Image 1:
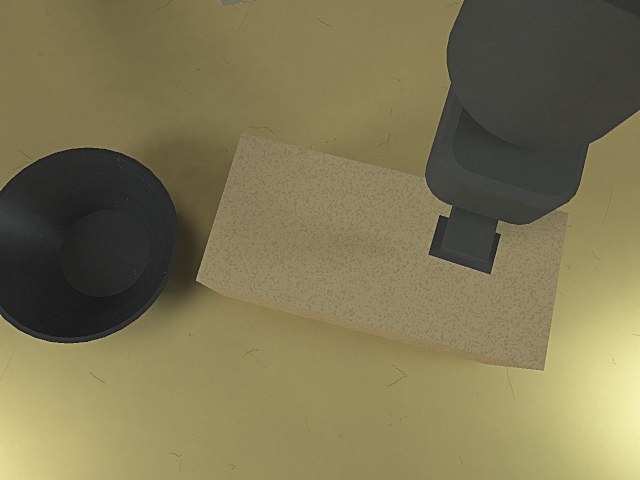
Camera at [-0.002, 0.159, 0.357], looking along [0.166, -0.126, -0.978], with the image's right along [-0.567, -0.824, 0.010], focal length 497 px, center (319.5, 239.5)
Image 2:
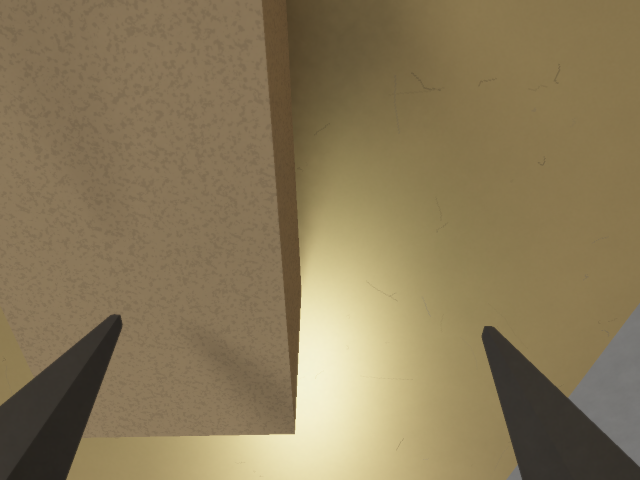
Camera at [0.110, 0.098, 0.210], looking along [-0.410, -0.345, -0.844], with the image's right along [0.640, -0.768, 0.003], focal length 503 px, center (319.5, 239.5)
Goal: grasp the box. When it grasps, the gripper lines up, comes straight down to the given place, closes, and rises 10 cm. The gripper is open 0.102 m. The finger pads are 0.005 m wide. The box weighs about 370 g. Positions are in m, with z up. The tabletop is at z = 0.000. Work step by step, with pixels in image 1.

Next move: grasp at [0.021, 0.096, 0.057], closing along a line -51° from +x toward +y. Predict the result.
Open fingertips: [355, 335] and [399, 179]
Their height above the table: 0.057 m
Way in: clear.
The fingers overlap it by 0.031 m from their tips.
Width at the pads: 0.088 m
Once gripped, the pads press on it head-on.
Weight: about 370 g
Center of mass: [375, 259], 0.003 m horizontally from the middle of where it's gripped
The pads can hold that.
Answer: It's held firmly, and lifts cleanly.
